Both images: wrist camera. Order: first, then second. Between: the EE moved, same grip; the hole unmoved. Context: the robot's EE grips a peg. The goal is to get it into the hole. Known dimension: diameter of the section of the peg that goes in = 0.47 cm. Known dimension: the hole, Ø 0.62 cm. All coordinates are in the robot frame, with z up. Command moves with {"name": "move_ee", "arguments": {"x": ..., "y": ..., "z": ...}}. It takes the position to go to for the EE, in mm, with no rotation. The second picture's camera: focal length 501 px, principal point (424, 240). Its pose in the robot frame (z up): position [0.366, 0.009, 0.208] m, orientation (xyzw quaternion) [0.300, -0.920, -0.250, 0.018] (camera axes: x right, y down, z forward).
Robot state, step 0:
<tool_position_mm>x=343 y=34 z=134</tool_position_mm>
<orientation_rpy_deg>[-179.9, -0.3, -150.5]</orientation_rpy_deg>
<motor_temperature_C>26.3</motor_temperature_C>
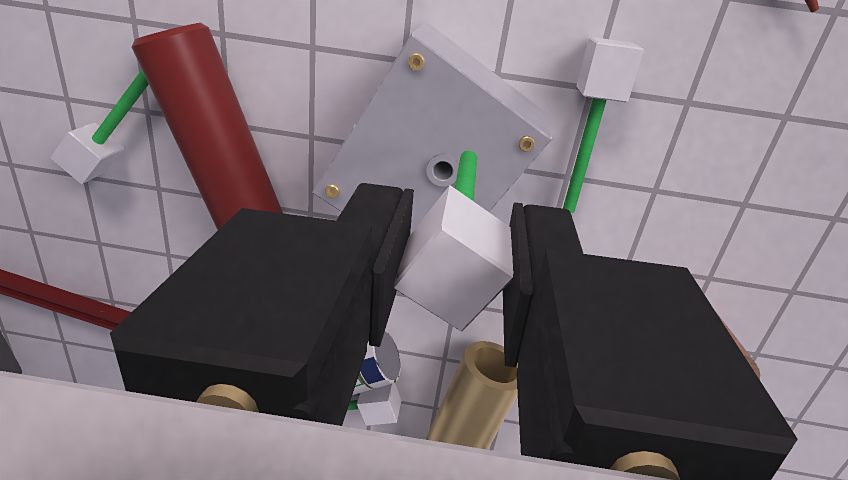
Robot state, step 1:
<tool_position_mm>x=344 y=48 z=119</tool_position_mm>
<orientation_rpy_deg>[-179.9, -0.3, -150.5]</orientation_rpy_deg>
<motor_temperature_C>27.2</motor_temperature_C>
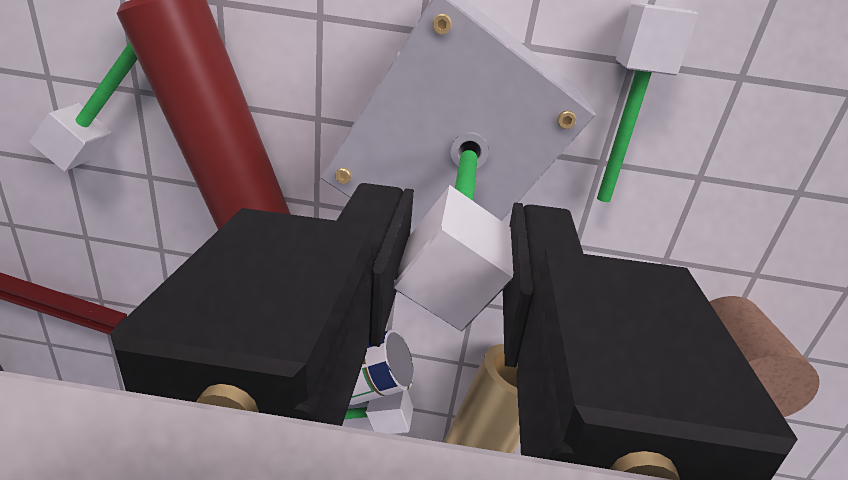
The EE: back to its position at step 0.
{"name": "move_ee", "arguments": {"x": 343, "y": 34, "z": 134}}
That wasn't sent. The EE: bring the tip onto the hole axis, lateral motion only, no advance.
{"name": "move_ee", "arguments": {"x": 344, "y": 48, "z": 119}}
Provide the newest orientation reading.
[-179.9, -0.3, -150.5]
